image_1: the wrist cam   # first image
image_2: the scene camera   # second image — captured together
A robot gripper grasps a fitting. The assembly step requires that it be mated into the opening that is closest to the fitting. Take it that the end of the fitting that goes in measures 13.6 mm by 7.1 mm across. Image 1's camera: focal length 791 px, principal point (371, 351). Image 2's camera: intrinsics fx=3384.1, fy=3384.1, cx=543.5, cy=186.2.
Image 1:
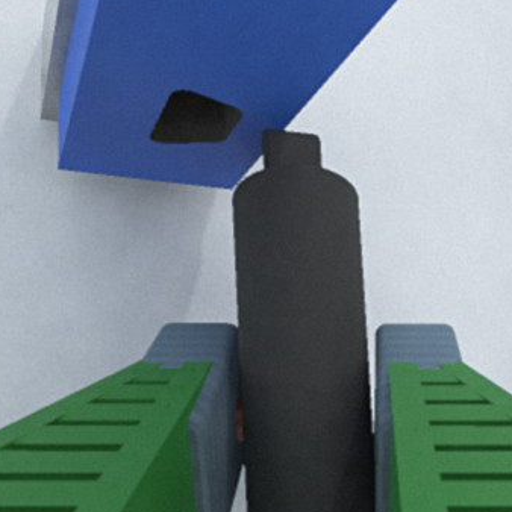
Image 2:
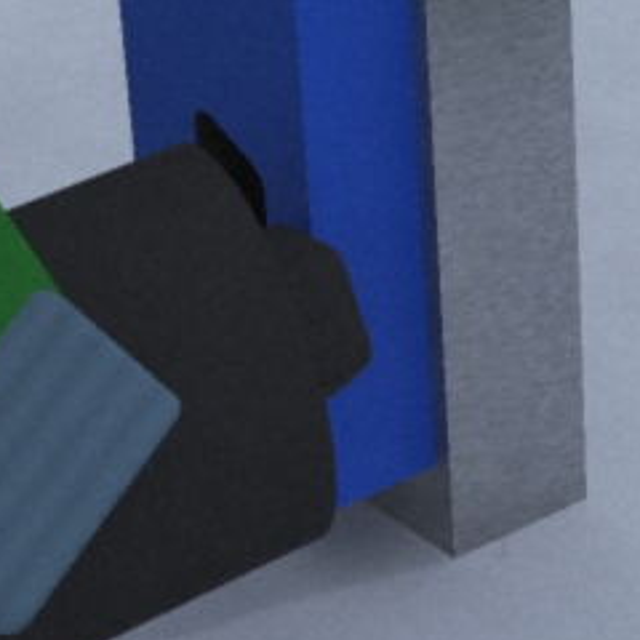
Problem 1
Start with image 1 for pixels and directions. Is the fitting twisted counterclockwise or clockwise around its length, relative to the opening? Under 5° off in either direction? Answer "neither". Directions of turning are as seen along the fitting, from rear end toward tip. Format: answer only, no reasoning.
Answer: Counterclockwise
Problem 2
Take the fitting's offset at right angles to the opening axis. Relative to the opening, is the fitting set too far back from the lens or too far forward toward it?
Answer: Too far back from the lens, 6.2 mm.
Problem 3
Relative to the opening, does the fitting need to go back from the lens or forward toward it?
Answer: Forward toward the lens, 6.2 mm.
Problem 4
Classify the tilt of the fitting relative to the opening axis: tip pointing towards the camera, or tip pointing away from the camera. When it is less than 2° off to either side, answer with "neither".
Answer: neither
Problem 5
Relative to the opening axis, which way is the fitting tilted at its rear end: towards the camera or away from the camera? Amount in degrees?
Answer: 1.2° away
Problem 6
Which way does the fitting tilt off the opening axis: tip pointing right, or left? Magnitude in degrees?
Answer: 1.7° left
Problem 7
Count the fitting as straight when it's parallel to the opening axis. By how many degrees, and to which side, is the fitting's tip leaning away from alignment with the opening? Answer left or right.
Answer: 1.7 degrees, left
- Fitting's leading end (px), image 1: (293, 147)
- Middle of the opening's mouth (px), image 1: (197, 122)
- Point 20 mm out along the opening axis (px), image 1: (198, 287)
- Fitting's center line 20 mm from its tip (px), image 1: (301, 300)
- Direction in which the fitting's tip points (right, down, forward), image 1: [-0.06, -0.99, 0.11]
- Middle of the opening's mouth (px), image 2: (233, 215)
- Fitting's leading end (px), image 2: (332, 305)
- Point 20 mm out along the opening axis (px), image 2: (5, 300)
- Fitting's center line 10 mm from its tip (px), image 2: (222, 353)
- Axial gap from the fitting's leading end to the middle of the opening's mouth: 0.3 mm
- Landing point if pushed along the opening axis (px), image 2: (336, 304)
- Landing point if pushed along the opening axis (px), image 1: (293, 145)
